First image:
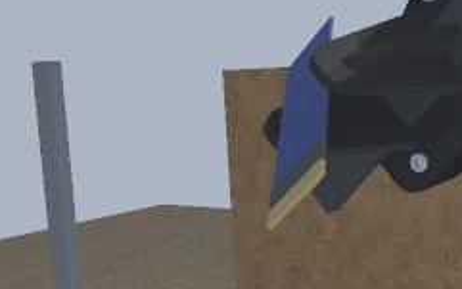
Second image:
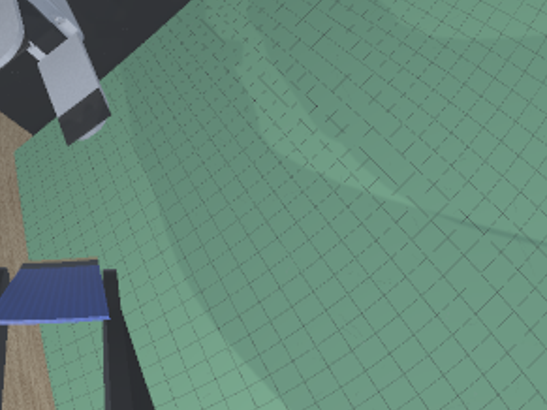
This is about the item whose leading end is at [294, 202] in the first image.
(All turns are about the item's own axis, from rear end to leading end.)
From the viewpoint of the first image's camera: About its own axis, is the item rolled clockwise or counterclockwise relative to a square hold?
clockwise
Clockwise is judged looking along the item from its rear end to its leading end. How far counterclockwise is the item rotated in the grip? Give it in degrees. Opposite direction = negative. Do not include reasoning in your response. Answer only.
4
